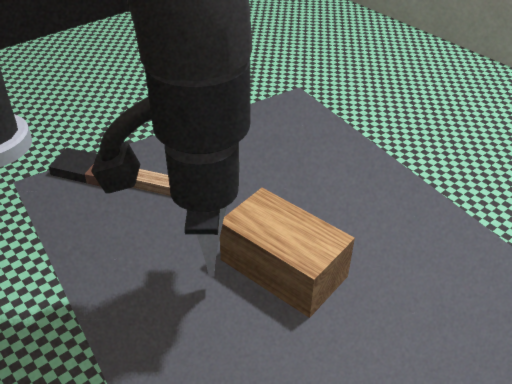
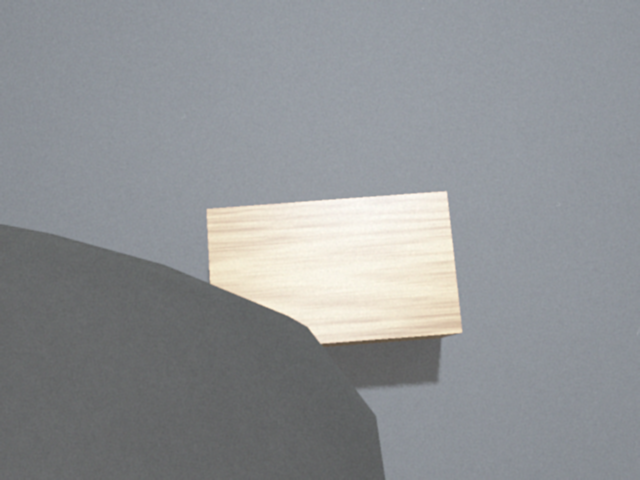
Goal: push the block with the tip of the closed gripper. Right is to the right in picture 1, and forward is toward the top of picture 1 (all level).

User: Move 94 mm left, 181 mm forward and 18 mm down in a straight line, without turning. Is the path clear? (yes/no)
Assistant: no
